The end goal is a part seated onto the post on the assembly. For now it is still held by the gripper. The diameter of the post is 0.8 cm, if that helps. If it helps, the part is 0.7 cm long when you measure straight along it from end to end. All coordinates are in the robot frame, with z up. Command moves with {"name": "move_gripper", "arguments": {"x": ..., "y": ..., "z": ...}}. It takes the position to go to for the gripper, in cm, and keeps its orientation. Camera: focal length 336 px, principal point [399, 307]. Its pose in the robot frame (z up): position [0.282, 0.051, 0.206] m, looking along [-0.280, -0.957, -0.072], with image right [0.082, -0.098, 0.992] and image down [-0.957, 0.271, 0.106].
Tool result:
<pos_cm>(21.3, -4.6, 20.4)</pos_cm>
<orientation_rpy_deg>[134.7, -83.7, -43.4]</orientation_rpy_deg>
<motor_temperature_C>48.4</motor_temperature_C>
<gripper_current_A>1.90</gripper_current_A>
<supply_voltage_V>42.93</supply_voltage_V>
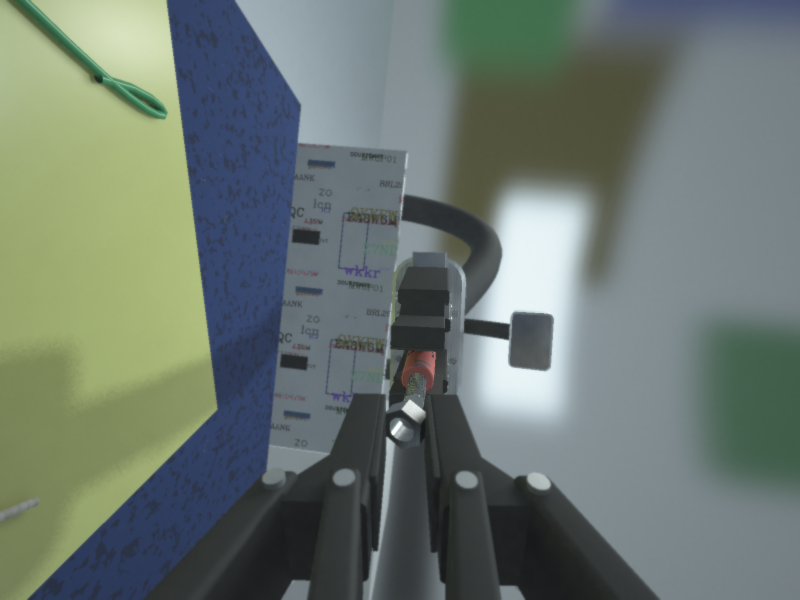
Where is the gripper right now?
(21.3, -4.6, 20.4)
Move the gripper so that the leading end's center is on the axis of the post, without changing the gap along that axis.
{"name": "move_gripper", "arguments": {"x": 21.1, "y": -4.6, "z": 20.4}}
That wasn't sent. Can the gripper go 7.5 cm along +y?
{"name": "move_gripper", "arguments": {"x": 21.3, "y": 2.9, "z": 20.4}}
